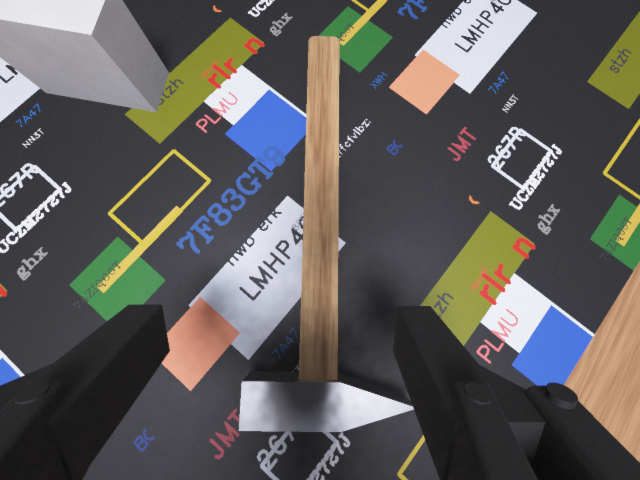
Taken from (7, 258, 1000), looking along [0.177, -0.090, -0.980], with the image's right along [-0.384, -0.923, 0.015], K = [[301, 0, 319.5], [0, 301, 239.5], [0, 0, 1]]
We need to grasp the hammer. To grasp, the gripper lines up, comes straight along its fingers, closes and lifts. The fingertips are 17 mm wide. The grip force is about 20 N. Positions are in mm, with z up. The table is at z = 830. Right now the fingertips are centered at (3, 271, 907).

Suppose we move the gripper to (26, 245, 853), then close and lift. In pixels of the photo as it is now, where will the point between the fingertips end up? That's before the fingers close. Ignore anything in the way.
(325, 254)

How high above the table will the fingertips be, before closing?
23 mm

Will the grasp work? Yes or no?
No
